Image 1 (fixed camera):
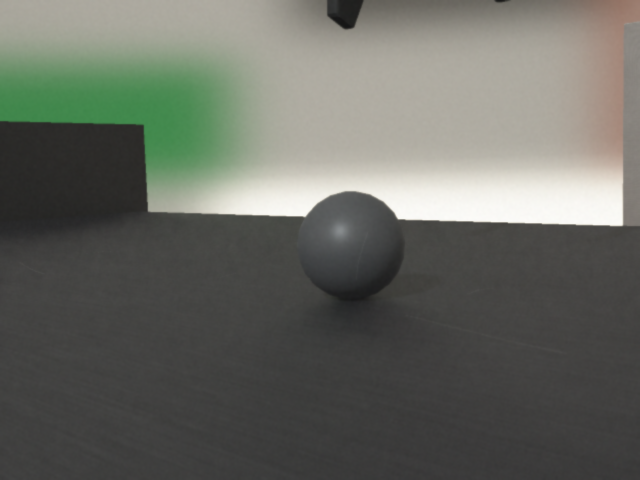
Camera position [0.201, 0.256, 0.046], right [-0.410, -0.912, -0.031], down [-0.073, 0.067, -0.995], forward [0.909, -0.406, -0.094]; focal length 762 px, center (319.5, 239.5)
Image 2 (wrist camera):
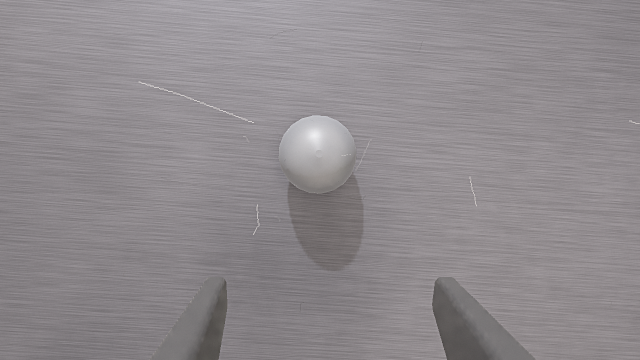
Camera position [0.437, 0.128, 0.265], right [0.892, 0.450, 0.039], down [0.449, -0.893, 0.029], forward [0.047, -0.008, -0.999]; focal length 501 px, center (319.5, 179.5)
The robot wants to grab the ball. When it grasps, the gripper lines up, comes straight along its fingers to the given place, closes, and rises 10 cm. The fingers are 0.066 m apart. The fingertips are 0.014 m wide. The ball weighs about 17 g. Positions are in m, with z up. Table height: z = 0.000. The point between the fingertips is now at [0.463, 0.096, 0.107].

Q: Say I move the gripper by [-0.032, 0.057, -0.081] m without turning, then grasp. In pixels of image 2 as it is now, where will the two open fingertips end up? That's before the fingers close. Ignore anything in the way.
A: [244, 112] and [383, 114]

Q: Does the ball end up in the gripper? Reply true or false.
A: false
